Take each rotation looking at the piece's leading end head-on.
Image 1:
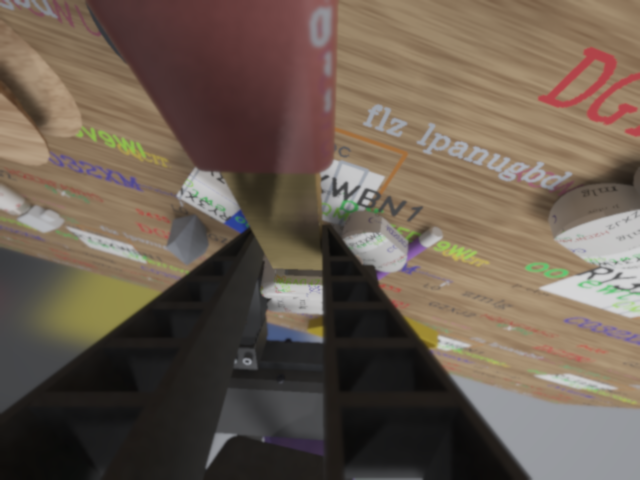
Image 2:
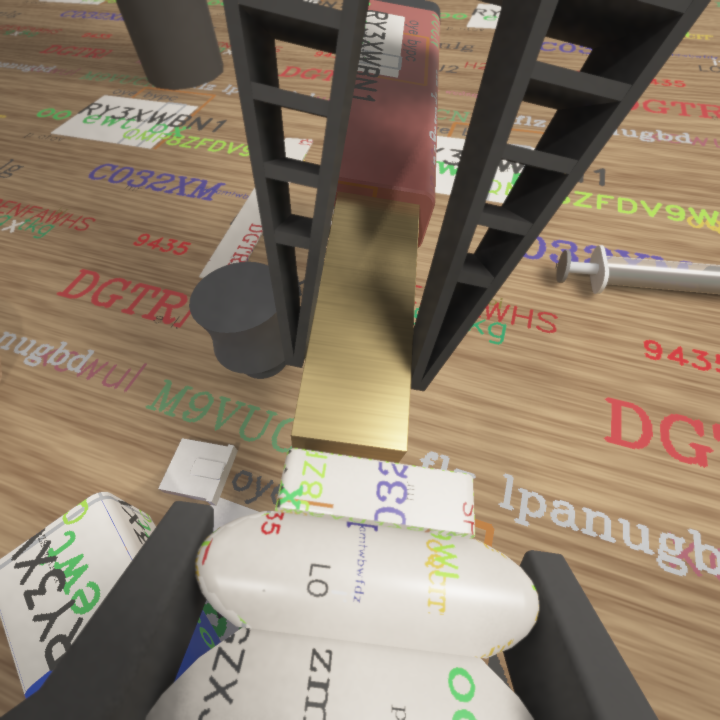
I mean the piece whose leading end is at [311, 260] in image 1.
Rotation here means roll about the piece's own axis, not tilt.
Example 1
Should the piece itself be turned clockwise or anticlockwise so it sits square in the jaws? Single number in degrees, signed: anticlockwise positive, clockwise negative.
0
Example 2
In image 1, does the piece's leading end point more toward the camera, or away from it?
Toward
